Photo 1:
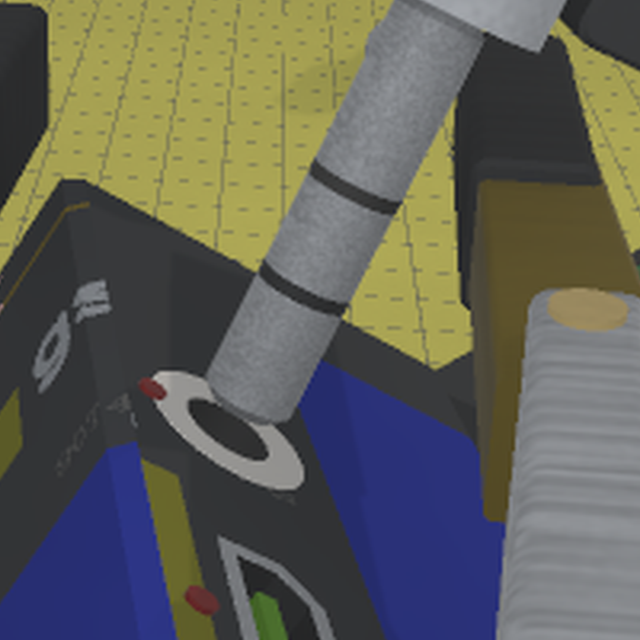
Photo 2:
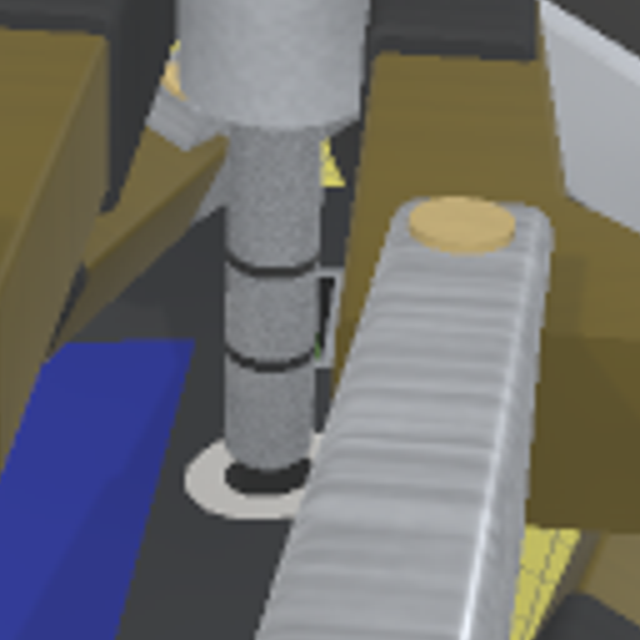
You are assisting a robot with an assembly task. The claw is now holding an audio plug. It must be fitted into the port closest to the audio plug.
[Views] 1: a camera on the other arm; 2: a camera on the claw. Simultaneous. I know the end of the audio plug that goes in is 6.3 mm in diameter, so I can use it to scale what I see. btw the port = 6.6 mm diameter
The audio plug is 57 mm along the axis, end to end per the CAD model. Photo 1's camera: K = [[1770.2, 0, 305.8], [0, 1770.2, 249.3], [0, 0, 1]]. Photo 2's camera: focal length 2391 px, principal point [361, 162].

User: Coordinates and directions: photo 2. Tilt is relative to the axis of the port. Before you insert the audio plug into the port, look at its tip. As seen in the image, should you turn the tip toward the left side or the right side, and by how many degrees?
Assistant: The right side, 6 degrees

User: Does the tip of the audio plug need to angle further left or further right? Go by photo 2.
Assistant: Further right

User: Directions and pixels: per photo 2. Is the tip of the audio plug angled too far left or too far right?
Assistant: Too far left

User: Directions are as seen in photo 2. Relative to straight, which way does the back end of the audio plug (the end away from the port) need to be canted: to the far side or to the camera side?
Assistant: Far side

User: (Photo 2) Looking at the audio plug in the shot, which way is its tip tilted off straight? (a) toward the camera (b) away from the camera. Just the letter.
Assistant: b
